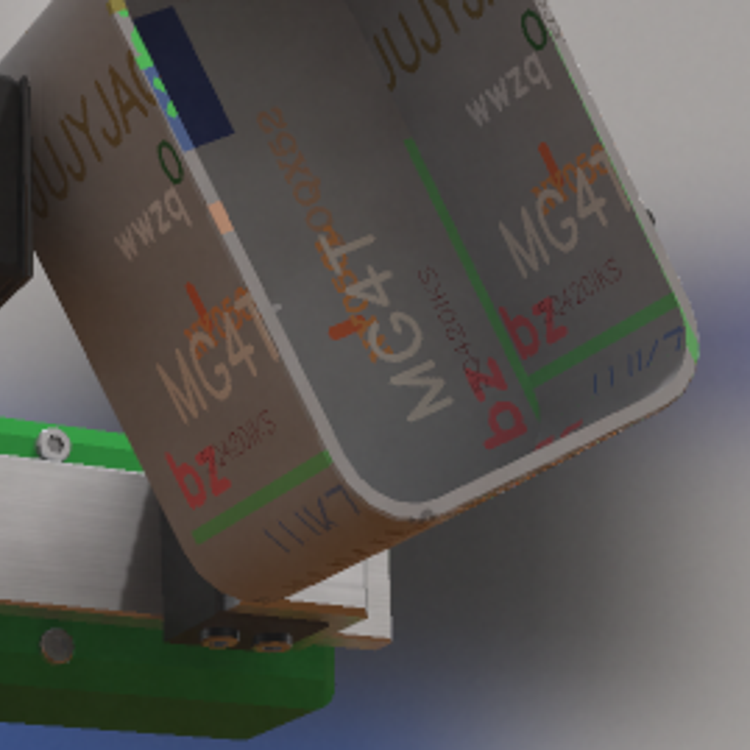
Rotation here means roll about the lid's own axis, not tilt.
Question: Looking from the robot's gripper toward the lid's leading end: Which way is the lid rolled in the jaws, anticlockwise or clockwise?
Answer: clockwise
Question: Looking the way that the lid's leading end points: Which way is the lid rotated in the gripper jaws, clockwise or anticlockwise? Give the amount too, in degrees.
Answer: clockwise, 28.2°
